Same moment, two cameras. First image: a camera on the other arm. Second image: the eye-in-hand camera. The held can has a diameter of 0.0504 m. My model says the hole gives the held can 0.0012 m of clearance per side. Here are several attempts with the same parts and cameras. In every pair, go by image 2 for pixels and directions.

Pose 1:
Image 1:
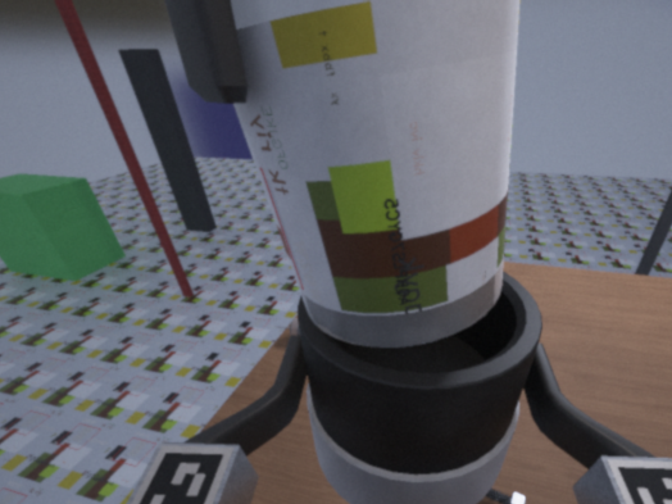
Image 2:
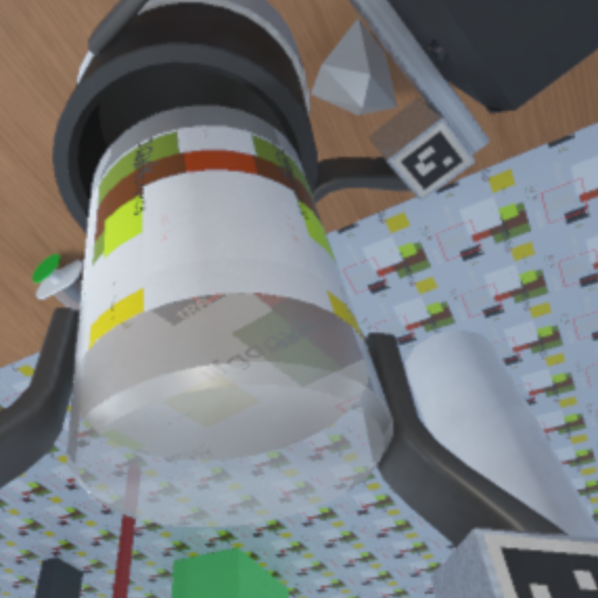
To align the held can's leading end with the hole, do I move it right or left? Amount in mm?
Left, 4 mm
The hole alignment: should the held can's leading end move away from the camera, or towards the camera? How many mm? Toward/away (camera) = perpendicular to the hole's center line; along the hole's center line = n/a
Towards, 2 mm
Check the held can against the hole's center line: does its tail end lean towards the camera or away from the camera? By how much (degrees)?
Away, 5°
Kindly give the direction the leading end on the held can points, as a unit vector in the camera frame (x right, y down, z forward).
[-0.06, -0.69, 0.72]
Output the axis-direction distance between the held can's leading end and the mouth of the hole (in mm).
4 mm

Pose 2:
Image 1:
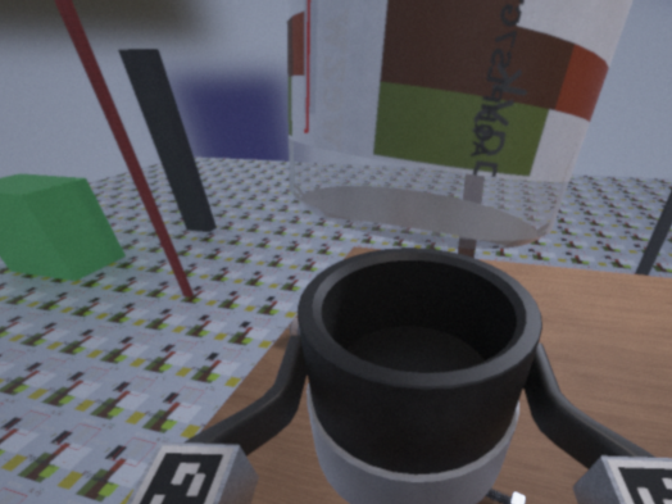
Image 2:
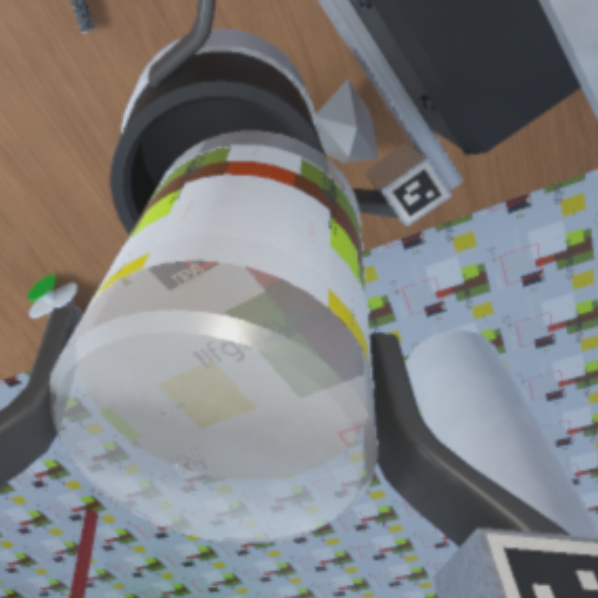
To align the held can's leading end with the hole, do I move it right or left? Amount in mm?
Left, 9 mm
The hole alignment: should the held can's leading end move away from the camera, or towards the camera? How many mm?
Away, 4 mm
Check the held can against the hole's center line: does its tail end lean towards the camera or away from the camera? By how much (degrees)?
Towards, 1°
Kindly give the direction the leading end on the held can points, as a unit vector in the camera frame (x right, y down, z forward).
[0.22, -0.54, 0.82]
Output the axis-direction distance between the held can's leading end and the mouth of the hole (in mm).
28 mm

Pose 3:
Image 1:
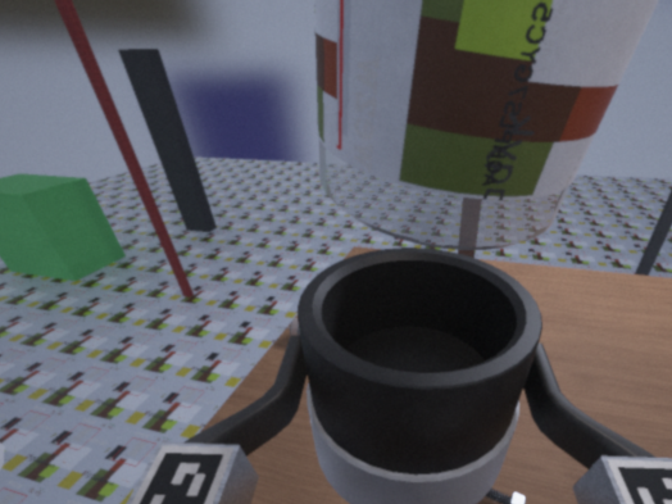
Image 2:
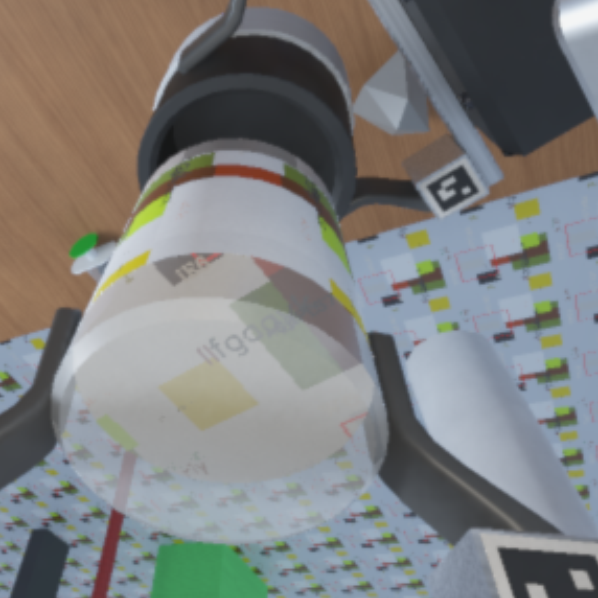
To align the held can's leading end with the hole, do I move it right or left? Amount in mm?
0 mm
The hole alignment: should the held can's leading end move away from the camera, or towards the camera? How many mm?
Away, 3 mm
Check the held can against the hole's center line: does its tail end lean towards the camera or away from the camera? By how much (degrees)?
Towards, 9°
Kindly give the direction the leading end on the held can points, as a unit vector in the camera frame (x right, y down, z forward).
[0.13, -0.49, 0.86]
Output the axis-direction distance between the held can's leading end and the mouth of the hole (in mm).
29 mm

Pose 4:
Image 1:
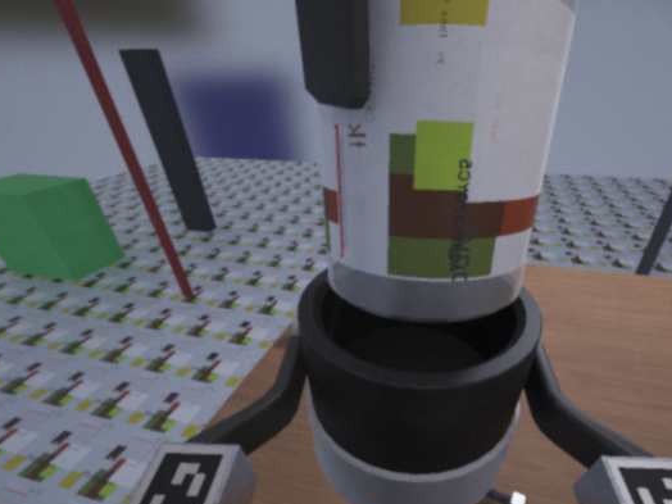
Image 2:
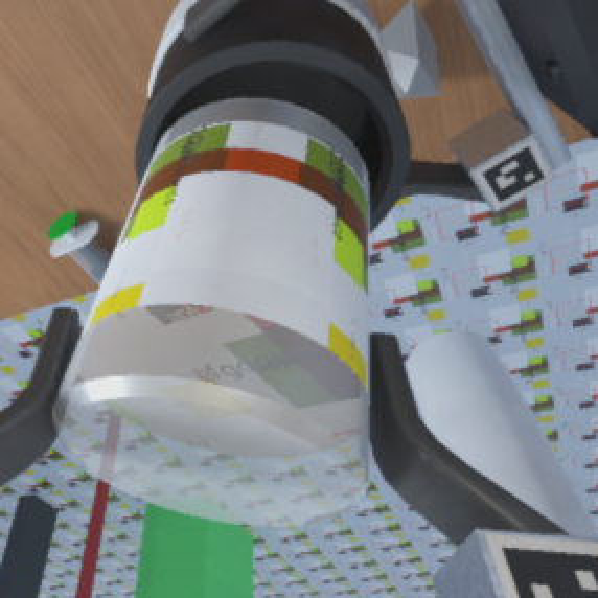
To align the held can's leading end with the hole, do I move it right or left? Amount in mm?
Right, 3 mm
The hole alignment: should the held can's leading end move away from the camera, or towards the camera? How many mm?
Towards, 1 mm
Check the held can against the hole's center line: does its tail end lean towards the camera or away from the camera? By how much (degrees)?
Away, 5°
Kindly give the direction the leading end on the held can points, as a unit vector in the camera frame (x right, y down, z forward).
[0.21, -0.73, 0.65]
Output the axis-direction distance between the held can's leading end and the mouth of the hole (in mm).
4 mm

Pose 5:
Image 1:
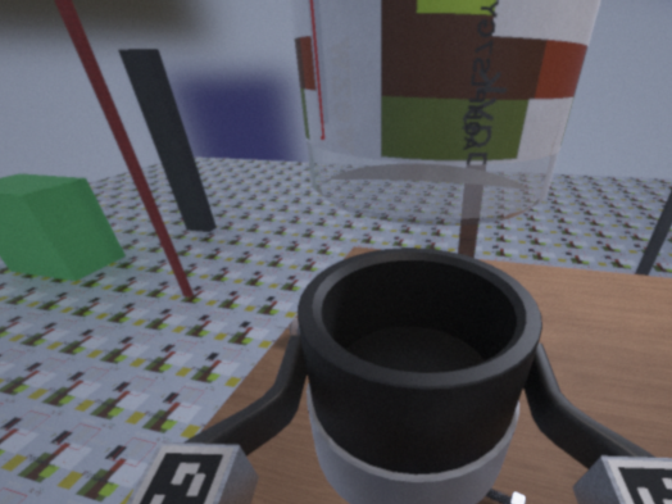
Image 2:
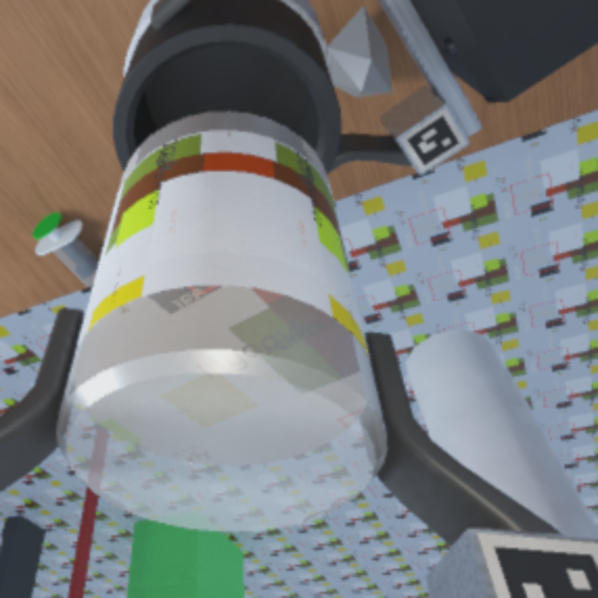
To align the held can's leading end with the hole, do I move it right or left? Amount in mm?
0 mm
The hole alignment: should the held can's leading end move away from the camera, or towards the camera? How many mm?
0 mm
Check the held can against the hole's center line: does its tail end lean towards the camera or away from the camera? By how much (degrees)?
0°
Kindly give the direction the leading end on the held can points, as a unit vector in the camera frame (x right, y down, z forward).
[0.07, -0.65, 0.75]
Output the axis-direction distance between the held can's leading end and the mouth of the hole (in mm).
30 mm
